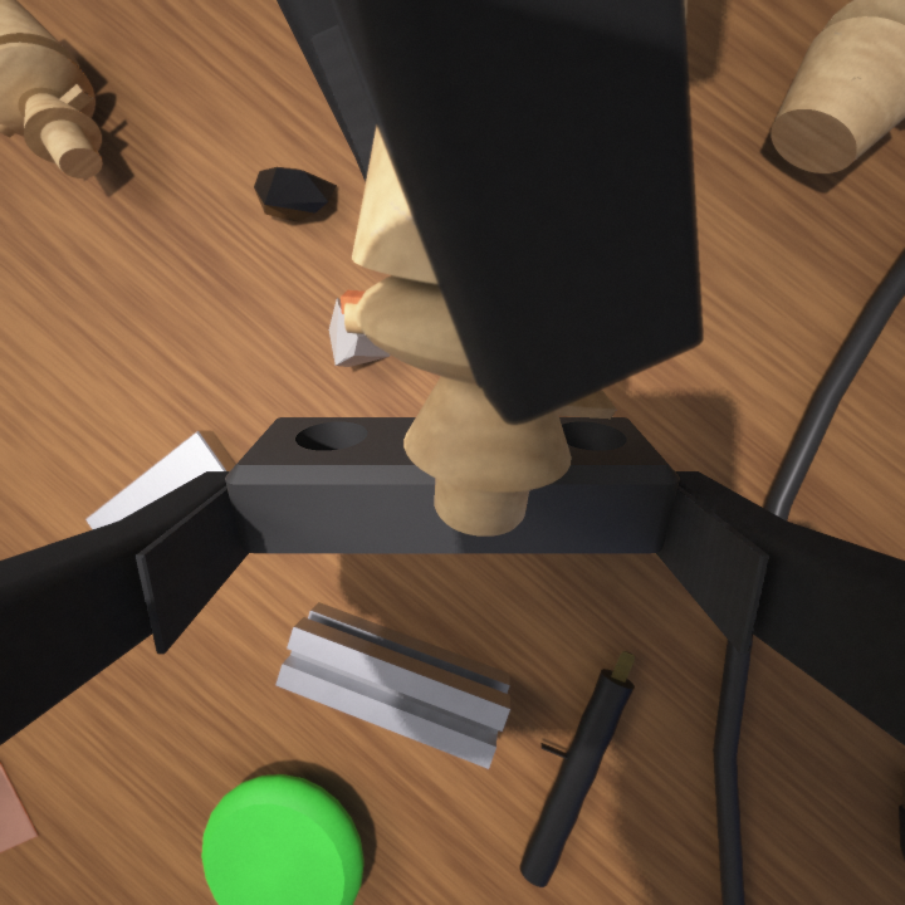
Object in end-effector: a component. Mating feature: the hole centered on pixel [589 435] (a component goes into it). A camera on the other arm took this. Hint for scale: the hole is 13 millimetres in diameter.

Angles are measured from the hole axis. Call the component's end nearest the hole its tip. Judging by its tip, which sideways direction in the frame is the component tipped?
Left

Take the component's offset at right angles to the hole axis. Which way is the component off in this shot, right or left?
It's off to the left.

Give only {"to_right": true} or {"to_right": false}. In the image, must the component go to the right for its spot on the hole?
{"to_right": true}

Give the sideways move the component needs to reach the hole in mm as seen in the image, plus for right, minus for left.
+15.7 mm

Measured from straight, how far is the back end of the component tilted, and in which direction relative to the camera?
2°, toward the camera

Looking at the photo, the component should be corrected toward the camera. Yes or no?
No
